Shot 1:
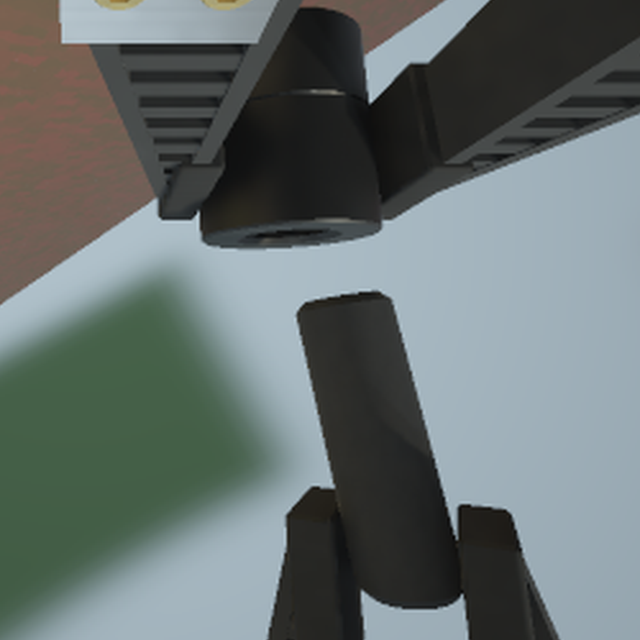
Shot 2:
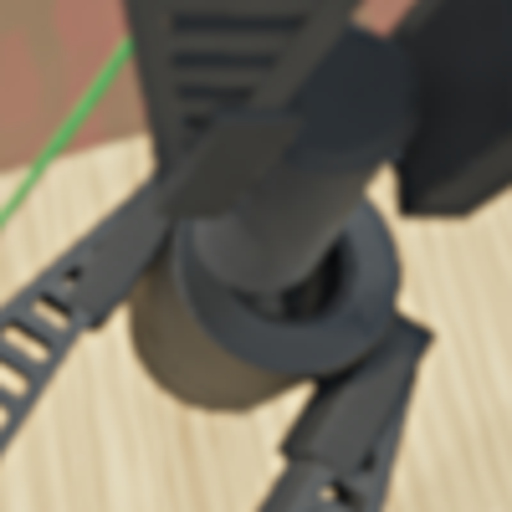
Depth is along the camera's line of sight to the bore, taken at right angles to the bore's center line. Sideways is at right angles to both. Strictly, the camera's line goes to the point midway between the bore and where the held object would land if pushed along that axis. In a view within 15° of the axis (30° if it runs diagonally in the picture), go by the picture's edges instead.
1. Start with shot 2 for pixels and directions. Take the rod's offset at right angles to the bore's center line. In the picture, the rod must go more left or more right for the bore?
More right

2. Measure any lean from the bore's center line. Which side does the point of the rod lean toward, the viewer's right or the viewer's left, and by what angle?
The viewer's right, 7.8°

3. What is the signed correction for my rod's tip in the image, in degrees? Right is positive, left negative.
-7.8°

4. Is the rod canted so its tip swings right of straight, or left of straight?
Right
